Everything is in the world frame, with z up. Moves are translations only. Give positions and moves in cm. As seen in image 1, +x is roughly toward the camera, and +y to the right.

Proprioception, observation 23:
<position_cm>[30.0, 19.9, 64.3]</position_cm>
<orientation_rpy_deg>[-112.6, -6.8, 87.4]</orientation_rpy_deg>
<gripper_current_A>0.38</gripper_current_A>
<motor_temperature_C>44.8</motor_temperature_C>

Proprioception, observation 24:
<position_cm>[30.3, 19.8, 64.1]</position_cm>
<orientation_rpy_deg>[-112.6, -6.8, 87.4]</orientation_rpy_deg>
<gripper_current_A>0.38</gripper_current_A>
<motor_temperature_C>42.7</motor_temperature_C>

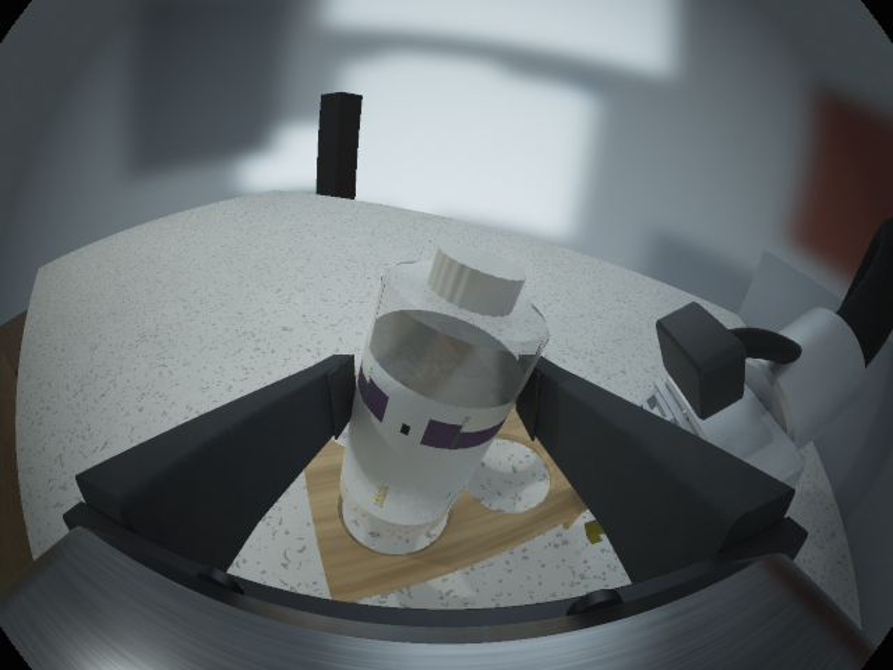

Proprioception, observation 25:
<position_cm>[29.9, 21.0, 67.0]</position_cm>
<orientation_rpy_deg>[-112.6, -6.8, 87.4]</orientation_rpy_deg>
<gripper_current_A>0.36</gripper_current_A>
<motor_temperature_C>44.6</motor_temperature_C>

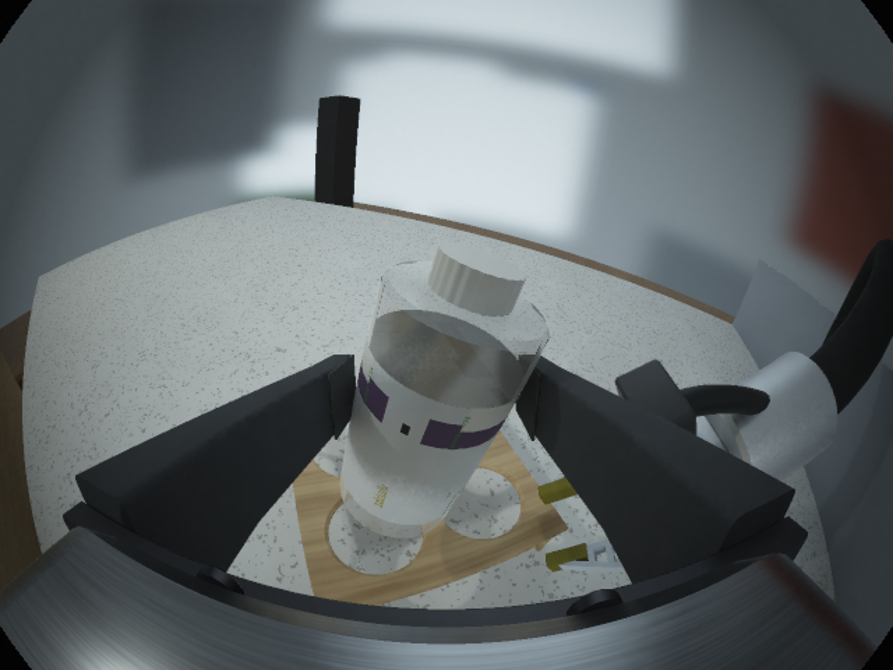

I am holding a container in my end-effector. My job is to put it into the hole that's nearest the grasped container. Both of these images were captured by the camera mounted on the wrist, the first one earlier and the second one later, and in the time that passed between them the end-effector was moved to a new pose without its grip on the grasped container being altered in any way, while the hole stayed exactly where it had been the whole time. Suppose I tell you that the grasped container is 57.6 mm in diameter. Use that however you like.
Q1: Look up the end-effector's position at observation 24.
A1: [30.3, 19.8, 64.1]
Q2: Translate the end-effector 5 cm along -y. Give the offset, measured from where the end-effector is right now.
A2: [0.0, -5.0, 0.0]
